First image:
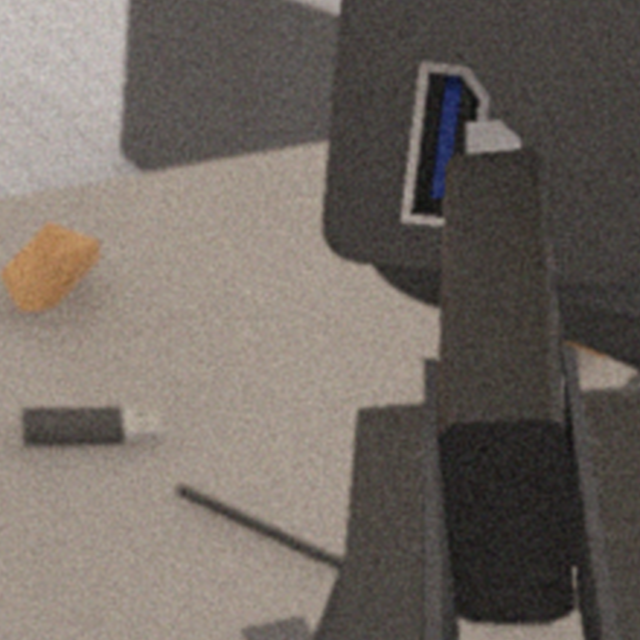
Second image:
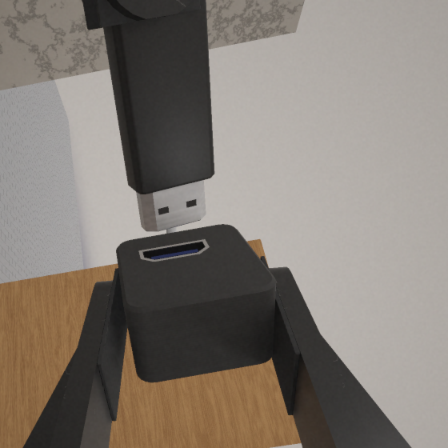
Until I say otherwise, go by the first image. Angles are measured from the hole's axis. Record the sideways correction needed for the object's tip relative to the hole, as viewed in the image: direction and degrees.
Left, 2°

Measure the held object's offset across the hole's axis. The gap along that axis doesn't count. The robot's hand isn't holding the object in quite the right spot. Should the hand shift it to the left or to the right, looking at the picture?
It should shift it to the left.

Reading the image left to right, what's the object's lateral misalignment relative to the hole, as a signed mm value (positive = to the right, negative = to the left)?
+4.6 mm

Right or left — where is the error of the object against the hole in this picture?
Right

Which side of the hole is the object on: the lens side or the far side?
the far side

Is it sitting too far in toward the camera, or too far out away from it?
Too far out away from it

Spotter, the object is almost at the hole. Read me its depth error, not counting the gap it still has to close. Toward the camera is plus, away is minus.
-0.7 mm

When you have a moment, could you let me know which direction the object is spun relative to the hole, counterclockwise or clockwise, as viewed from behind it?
Counterclockwise

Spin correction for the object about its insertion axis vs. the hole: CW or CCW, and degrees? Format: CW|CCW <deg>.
CW 12
